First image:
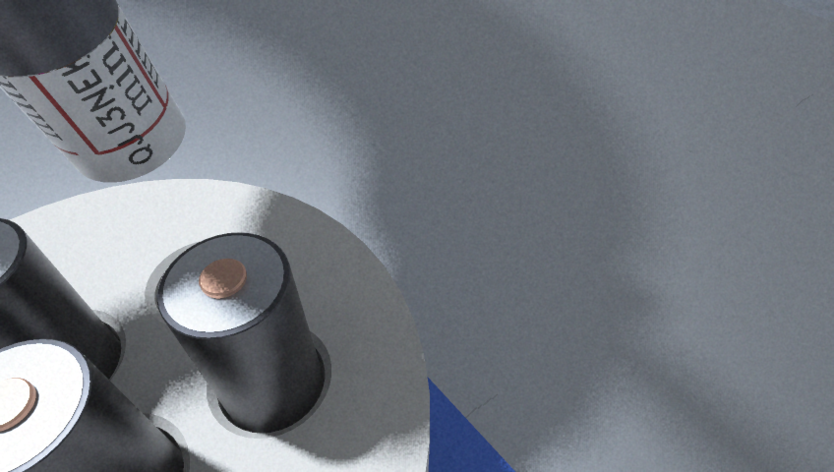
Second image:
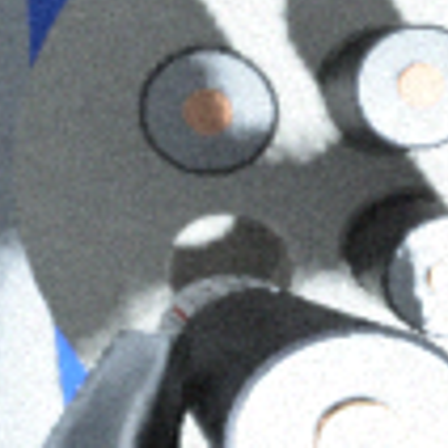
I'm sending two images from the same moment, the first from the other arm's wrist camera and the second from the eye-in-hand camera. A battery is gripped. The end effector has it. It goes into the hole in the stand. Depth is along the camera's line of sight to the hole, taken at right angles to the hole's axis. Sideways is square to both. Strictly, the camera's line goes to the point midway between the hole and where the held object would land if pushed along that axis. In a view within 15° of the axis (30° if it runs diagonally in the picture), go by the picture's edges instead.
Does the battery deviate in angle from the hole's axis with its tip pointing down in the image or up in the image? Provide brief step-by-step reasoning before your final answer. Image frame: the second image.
Tip at (230,341)
50 mm back along its center line: (305,399)
If it were straight, that would be at (240,447)
The difference has a component of 45.6 px up in the image
At about 8.57 px/mm, that's 45.6 / 8.57 = 5.3 mm
Its tail end leans asin(5.3 / 50) = 6° that way, so its tip points down in the image
Answer: Down

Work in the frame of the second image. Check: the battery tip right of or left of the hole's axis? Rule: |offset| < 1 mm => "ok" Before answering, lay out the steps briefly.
Tip at (230,341), hole at (229,272)
Gap along the axis ≈ 40.3 mm
Pushed straight in, it lands at (226,293)
Its miss has a component of 3.1 px left
Scale that way ≈ 5.71 px/mm
Offset = 3.1 / 5.71 = 0.5 mm
Answer: ok

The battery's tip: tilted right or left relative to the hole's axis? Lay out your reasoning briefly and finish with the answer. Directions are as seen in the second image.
Tip at (230,341)
50 mm back along its center line: (305,399)
If it were straight, that would be at (240,447)
The difference has a component of 65.0 px right
At about 10.73 px/mm, that's 65.0 / 10.73 = 6.1 mm
Its tail end leans asin(6.1 / 50) = 7° that way, so its tip points left
Answer: Left

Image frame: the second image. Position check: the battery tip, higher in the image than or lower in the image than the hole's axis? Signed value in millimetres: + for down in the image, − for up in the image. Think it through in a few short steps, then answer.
Tip at (230,341), hole at (229,272)
Gap along the axis ≈ 40.3 mm
Pushed straight in, it lands at (226,293)
Its miss has a component of 21.0 px down in the image
Scale that way ≈ 4.95 px/mm
Offset = 21.0 / 4.95 = 4.2 mm
Answer: 4.2

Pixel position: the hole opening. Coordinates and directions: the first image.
(201,281)

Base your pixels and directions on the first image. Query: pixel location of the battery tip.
(130,138)

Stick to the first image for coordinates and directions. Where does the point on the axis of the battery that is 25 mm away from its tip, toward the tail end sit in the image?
(44,24)

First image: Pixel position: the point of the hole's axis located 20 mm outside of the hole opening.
(172,226)

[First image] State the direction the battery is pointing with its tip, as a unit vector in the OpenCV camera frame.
[0.05, 0.52, 0.85]

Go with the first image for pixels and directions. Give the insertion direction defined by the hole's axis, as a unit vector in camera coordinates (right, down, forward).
[0.01, 0.65, 0.76]

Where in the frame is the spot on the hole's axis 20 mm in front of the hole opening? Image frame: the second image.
(231,291)

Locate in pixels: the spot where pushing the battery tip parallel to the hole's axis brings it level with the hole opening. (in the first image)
(197,268)

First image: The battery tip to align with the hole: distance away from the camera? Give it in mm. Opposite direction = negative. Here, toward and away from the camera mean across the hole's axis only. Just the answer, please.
-4.2

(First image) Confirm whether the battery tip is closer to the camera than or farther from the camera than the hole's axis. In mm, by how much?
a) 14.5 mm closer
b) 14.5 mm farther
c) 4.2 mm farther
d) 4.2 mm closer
c
